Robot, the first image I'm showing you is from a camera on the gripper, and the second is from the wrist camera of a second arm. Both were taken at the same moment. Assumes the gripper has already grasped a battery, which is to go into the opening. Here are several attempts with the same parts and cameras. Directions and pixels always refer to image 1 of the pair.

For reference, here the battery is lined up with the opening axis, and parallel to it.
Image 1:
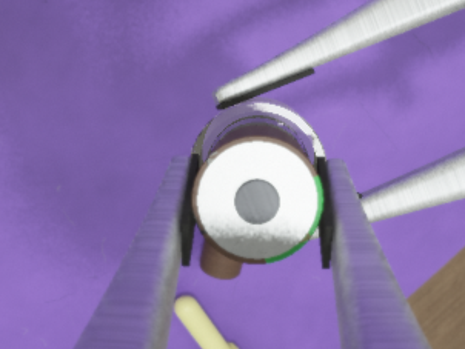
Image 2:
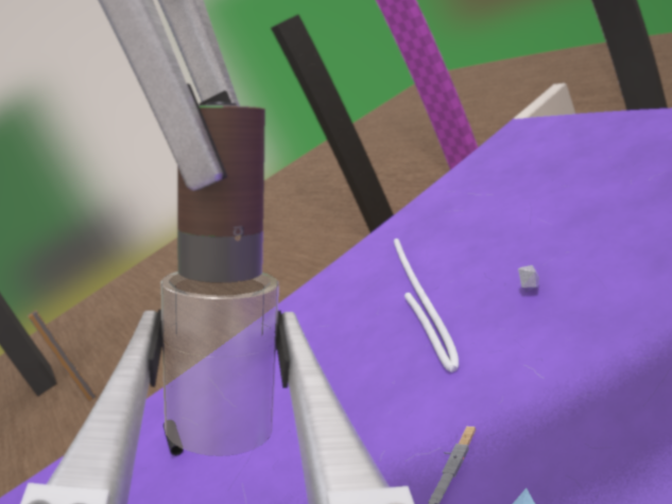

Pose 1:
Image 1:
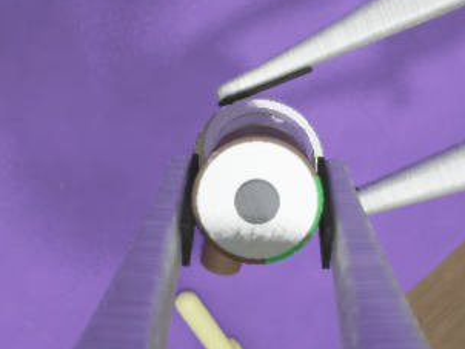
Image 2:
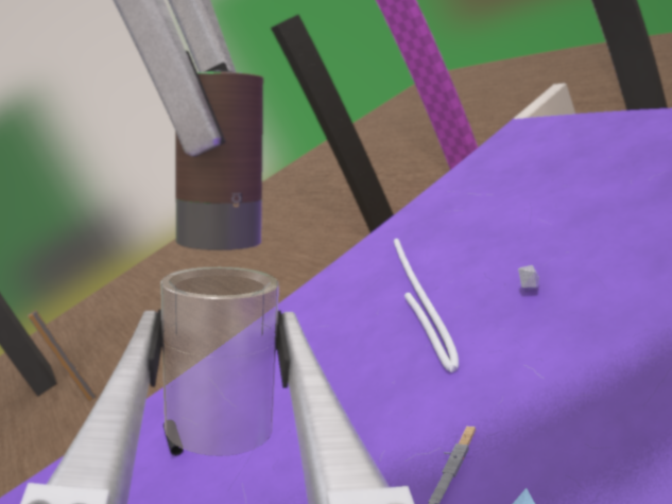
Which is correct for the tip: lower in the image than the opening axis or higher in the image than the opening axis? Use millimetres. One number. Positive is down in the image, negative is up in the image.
1
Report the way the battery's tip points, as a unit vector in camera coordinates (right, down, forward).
[0.02, 0.04, 1.00]

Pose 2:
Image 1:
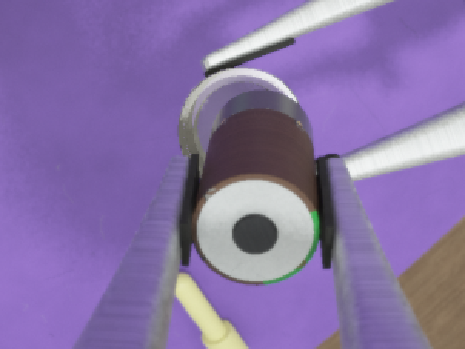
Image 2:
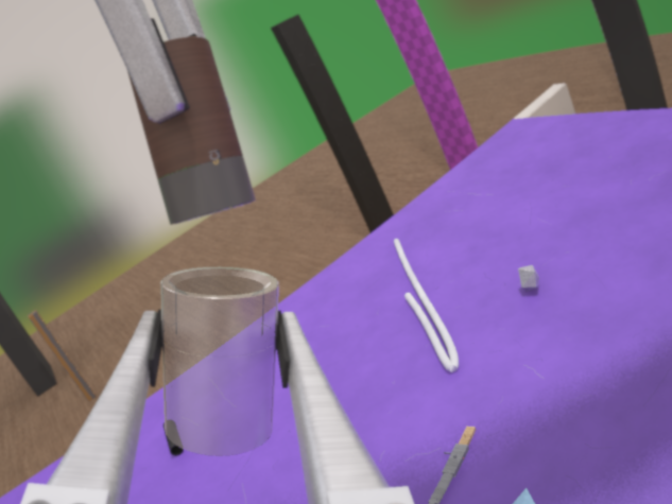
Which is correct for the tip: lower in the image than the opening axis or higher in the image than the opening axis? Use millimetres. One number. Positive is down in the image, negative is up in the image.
0
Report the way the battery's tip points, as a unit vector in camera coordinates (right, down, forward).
[0.05, -0.28, 0.96]

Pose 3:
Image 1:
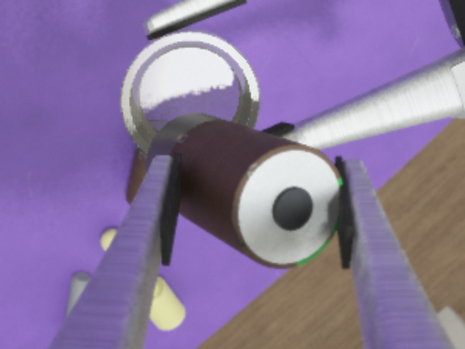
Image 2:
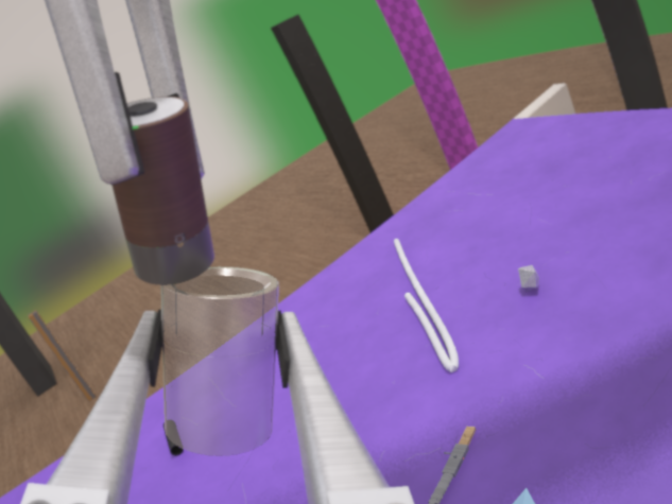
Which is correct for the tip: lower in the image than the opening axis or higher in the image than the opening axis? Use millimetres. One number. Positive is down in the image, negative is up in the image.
15
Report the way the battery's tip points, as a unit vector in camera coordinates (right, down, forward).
[-0.45, -0.05, 0.89]
